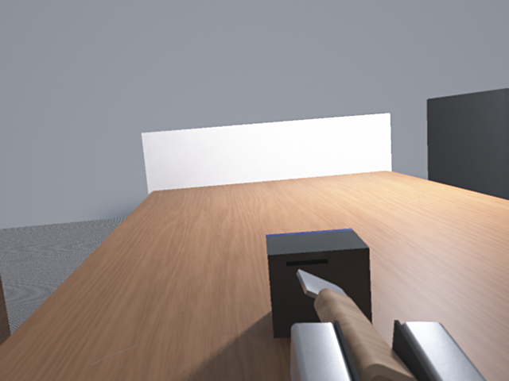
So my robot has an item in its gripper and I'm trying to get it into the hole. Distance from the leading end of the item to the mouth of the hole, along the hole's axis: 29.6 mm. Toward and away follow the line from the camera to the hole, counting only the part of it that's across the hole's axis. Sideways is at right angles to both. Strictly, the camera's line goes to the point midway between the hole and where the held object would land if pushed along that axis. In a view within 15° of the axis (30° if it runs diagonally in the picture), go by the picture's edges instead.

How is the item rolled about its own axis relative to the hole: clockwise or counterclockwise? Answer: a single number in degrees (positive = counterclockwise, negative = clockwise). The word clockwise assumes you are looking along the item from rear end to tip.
-28

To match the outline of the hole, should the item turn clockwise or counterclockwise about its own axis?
Counterclockwise

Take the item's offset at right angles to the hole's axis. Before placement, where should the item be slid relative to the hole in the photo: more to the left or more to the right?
It should be slid more to the left.

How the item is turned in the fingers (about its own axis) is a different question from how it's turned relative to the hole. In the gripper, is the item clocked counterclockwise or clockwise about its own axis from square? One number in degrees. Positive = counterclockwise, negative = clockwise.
-24

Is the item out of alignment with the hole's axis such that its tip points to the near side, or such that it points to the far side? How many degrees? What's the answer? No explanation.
Far side, 8°

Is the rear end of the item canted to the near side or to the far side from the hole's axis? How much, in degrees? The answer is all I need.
Near side, 8°
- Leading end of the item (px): (317,278)
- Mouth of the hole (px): (307,262)
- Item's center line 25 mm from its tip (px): (323,289)
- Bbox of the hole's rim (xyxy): [286, 258, 328, 266]
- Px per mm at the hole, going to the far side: 1.5
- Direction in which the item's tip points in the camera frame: [0.01, -0.01, 1.00]
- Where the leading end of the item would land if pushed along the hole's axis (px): (310,261)
